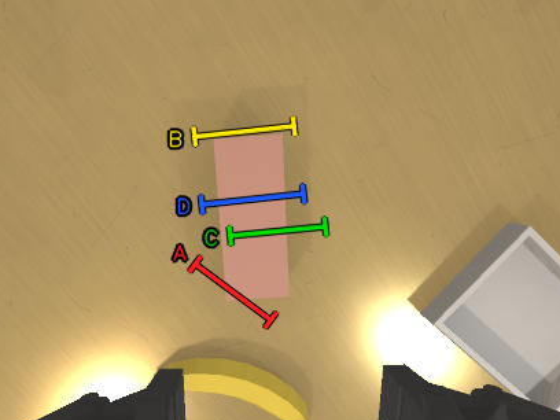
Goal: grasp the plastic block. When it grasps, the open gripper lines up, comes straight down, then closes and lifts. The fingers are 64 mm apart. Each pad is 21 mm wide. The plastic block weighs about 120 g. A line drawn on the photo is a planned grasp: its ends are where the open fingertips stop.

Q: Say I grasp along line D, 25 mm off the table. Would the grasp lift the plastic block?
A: Yes
